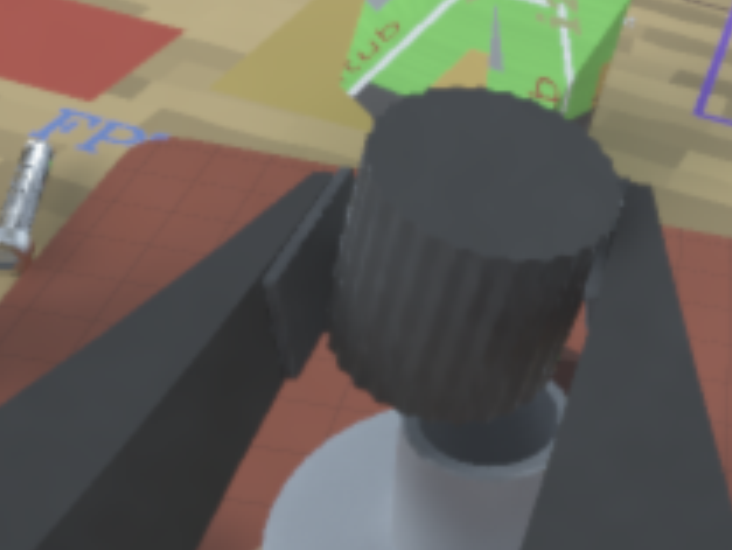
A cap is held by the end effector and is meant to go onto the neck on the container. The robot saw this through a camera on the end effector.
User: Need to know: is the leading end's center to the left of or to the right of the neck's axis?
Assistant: Left

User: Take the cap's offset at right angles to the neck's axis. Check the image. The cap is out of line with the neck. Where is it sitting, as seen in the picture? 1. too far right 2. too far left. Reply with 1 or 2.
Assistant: 2

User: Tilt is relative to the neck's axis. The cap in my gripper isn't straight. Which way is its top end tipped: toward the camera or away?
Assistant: Toward the camera.
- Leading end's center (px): (445, 329)
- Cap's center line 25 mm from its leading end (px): (495, 177)
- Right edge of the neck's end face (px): (571, 421)
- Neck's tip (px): (489, 413)

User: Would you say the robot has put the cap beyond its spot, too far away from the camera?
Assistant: Yes

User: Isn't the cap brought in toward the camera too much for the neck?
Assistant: No
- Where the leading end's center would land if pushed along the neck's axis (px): (437, 394)
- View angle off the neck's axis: 45.6°

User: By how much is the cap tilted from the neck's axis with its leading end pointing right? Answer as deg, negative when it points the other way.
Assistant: -7.8

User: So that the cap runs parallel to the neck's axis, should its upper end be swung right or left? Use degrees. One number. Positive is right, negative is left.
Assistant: -7.8
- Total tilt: 10.1°
